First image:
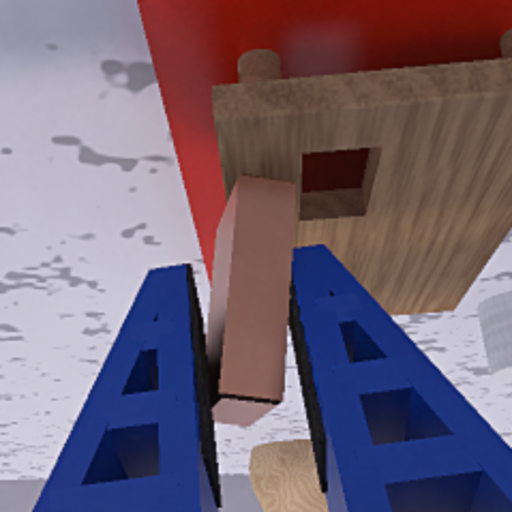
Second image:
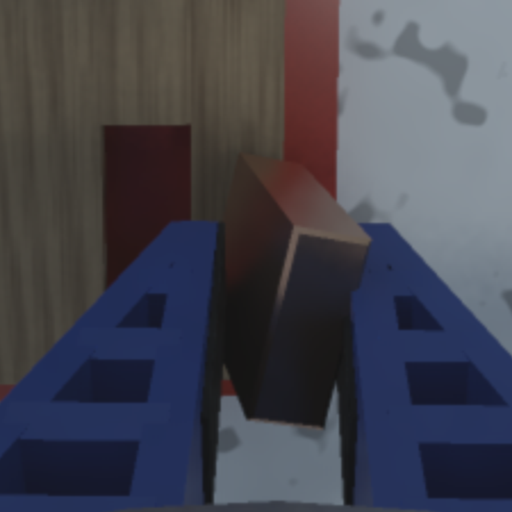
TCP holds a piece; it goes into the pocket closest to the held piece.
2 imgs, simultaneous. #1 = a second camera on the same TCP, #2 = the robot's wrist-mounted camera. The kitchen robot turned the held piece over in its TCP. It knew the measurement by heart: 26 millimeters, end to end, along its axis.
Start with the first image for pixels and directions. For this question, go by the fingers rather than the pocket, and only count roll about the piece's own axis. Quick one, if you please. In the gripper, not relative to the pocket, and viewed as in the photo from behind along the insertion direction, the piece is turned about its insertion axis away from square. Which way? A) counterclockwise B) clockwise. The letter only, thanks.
B

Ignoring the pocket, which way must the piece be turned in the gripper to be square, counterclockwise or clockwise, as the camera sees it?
It must be turned counterclockwise in the gripper.

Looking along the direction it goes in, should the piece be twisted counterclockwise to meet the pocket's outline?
Yes.

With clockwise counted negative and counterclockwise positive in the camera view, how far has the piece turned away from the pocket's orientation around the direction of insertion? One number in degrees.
-13°

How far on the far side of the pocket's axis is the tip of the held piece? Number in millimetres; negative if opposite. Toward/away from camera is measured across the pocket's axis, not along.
-2

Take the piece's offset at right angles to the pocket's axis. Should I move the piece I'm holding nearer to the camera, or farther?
I should move it farther.

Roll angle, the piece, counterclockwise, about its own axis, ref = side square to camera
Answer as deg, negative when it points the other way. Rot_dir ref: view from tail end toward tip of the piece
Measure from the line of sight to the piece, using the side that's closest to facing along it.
-9
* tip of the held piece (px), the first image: (253, 205)
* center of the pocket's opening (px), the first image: (337, 187)
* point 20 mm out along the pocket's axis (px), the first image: (357, 339)
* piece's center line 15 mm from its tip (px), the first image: (244, 320)
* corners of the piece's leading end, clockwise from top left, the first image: (242, 173), (291, 181), (263, 232), (220, 226)
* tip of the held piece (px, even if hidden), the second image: (250, 234)
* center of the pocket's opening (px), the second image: (147, 214)
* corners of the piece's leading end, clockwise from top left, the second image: (241, 156), (295, 166), (260, 311), (206, 302)
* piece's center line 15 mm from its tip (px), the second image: (281, 285)
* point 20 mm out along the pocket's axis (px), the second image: (135, 281)
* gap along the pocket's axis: 2 mm
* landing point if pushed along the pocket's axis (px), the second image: (249, 227)
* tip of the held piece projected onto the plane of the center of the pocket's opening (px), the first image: (252, 189)

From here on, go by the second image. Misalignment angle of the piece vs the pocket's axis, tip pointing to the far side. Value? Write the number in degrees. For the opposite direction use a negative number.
0
